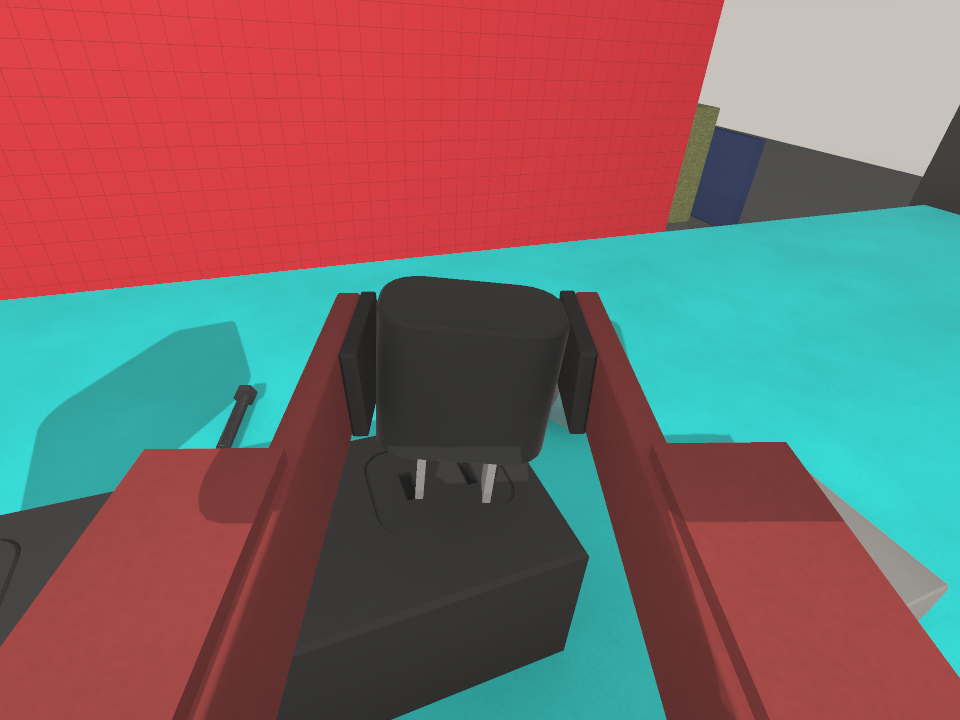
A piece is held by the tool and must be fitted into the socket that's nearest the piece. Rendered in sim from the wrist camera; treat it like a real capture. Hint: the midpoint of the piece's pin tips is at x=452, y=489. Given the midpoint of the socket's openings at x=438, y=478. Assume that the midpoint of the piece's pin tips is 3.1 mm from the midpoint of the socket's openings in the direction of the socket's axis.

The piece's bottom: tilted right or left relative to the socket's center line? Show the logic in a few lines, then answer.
Bottom at x=452, y=489
30 mm back along its center line: x=468, y=360
If it were straight, that would be at x=457, y=361
The difference has a component of 10.5 px right
At about 6.13 px/mm, that's 10.5 / 6.13 = 1.7 mm
Its upper end leans asin(1.7 / 30) = 3° that way, so its bottom points left
Answer: Left
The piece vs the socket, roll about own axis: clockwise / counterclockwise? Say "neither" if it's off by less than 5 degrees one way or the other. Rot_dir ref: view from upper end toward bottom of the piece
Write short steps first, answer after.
Across its bottom, its midline runs from x=416, y=487 to x=489, y=492
Matched to the socket, that would run from x=417, y=497 to x=486, y=482
So it's rolled about 20° clockwise
Answer: Clockwise
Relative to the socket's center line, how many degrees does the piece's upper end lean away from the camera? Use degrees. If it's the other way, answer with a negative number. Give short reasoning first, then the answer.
If it were straight, the piece would be seen about 42° from end-on
It's seen about 44° from end-on
Its upper end leans 44 - 42 = 2° away from the camera, so its bottom points towards the camera
Answer: 2
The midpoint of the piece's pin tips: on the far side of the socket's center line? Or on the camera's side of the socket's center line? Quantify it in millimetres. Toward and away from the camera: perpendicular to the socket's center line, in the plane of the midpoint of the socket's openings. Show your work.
Bottom at x=452, y=489, socket at x=438, y=478
Gap along the axis ≈ 3.1 mm
Pushed straight in, it lands at x=452, y=500
Its miss has a component of 22.7 px towards the camera
Scale that way ≈ 3.76 px/mm
Offset = 22.7 / 3.76 = 6.0 mm
Answer: 6.0 mm to the camera's side
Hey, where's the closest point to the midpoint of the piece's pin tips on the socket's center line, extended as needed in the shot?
x=438, y=467
